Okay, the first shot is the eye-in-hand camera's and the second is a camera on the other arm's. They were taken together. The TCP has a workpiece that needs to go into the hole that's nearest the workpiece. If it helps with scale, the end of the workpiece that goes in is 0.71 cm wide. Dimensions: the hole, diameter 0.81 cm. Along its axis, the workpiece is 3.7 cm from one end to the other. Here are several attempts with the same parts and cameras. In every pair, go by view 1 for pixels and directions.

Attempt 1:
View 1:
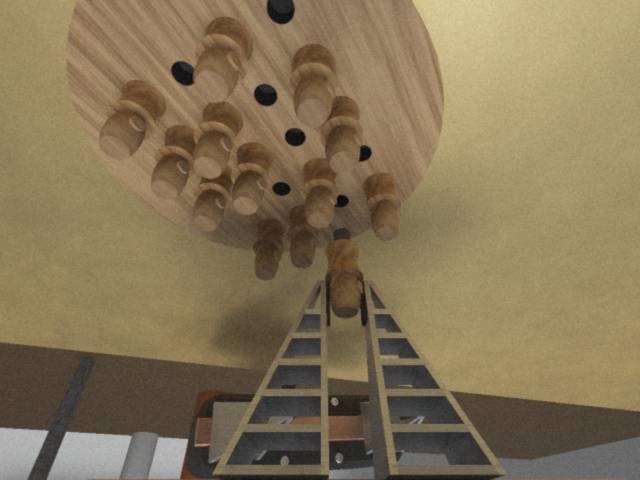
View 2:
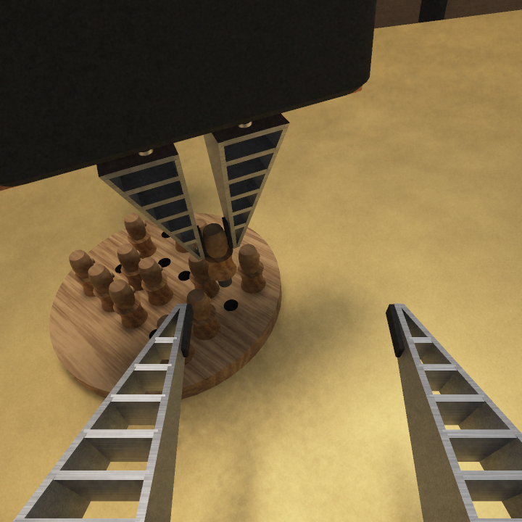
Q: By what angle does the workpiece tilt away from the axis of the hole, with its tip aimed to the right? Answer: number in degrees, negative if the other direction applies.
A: 0
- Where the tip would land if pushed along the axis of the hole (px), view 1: (340, 201)
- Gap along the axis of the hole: 19.2 mm

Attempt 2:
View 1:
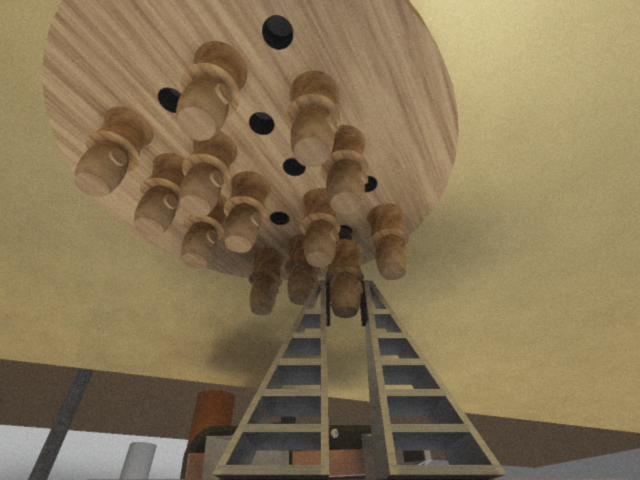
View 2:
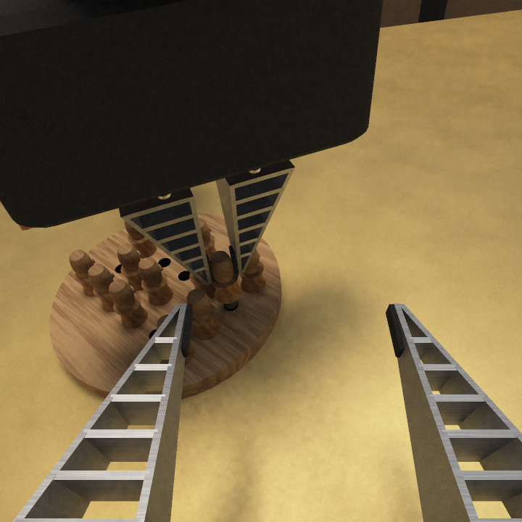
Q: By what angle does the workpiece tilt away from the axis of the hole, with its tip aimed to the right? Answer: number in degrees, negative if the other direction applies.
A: 0
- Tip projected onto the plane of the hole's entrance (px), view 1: (342, 231)
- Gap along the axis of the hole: 1.2 mm

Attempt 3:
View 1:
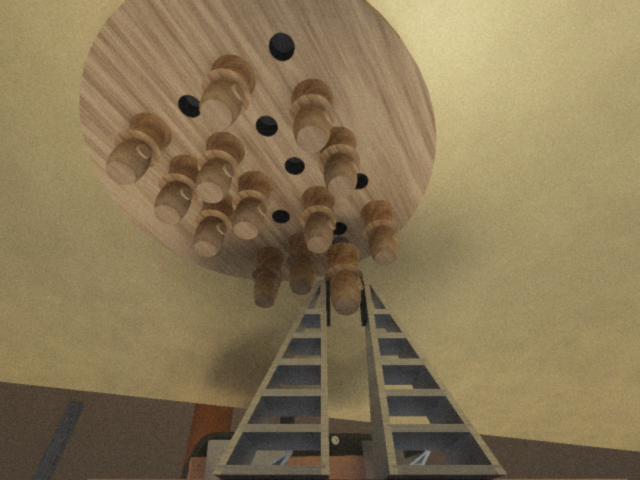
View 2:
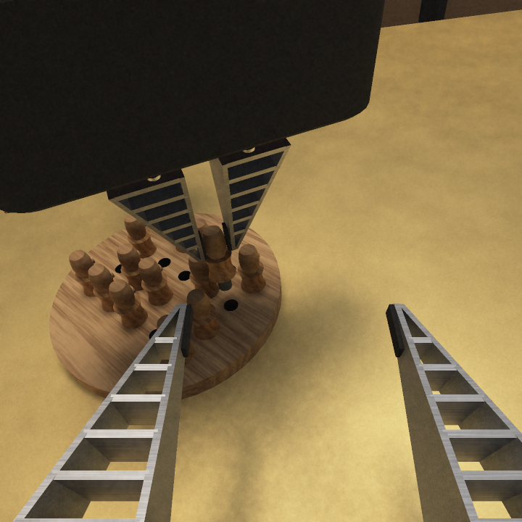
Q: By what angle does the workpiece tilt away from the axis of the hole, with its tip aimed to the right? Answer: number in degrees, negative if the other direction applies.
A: -1
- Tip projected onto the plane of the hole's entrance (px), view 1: (338, 223)
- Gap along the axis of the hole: 12.5 mm

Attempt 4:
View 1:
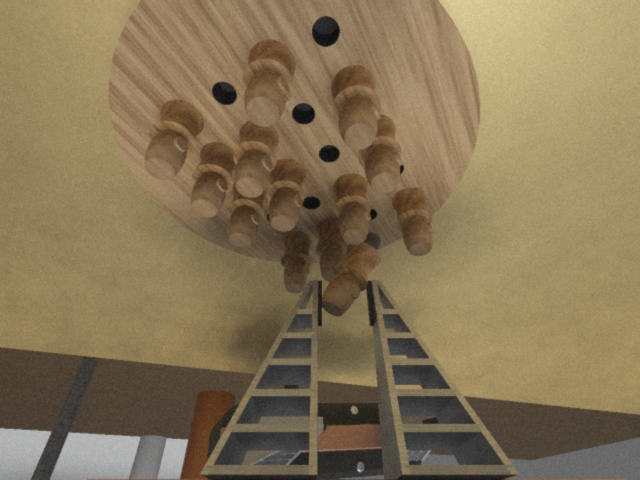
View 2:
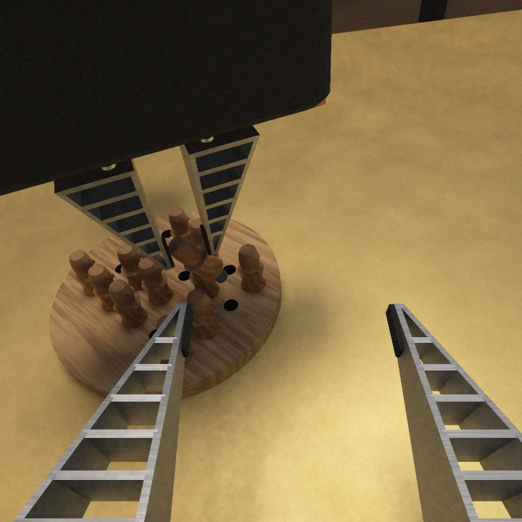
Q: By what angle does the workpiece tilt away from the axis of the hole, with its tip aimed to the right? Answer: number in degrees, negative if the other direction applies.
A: +28
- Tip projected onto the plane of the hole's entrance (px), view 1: (369, 207)
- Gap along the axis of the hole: 18.3 mm

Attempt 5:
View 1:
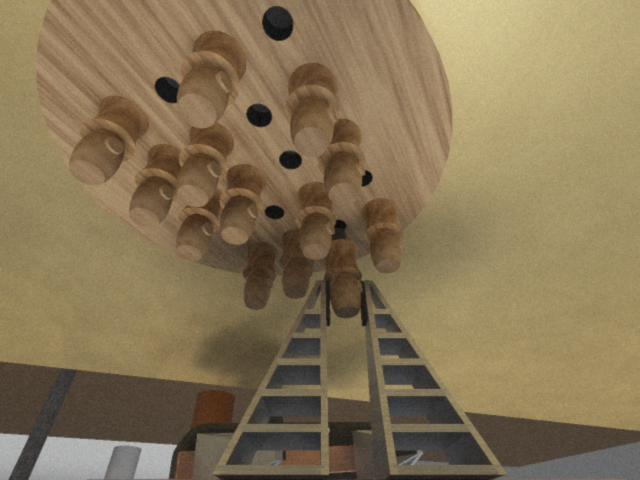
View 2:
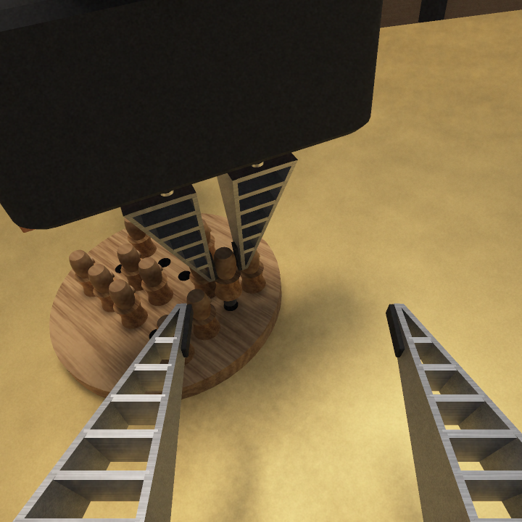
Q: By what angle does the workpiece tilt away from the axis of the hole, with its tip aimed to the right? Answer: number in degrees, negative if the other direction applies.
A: -4
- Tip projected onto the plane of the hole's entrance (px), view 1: (336, 226)
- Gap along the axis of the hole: 3.7 mm
